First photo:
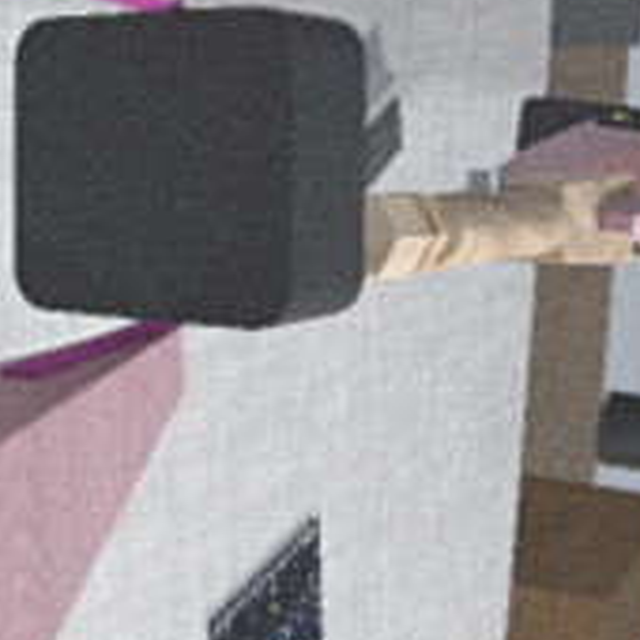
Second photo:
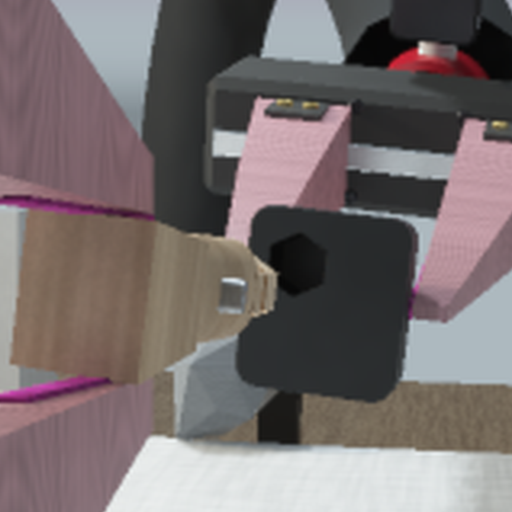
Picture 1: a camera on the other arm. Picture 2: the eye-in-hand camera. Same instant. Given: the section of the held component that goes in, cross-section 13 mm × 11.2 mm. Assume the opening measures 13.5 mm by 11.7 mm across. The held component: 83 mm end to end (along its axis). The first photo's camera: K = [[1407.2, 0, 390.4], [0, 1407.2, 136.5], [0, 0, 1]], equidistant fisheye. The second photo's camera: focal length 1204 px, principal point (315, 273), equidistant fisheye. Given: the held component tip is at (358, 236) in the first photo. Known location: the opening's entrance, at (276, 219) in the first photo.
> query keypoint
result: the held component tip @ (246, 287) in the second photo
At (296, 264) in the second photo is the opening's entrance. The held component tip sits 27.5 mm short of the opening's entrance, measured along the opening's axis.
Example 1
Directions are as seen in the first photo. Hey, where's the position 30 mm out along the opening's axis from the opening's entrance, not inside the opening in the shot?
(394, 209)

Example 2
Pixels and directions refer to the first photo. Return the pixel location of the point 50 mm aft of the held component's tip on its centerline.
(512, 223)

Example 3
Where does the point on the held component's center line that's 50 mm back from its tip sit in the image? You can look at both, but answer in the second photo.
(165, 291)

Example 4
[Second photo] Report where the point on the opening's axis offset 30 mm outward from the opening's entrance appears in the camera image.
(265, 269)

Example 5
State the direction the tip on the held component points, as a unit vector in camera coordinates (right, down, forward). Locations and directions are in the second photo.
[0.18, 0.00, 0.98]

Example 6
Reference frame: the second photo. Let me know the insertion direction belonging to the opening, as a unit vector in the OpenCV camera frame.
[0.17, -0.03, 0.98]

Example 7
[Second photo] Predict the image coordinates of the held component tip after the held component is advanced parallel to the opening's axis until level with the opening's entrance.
(277, 281)

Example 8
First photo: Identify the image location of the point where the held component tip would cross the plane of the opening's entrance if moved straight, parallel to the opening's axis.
(247, 249)

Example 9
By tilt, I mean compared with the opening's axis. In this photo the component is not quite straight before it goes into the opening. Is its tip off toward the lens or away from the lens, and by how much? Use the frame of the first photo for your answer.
Away from the lens, 2°

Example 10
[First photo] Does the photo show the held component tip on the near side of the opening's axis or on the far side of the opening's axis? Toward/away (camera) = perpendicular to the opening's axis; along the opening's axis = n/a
Far side

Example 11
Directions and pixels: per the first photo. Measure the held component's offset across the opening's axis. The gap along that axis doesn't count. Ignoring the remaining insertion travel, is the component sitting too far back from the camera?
Yes.

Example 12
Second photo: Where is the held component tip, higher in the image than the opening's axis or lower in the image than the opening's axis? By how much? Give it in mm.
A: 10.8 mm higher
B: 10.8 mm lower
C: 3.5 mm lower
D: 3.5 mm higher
C

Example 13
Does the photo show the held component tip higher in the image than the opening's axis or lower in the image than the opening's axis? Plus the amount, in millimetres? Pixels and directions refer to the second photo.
Lower, 3.5 mm
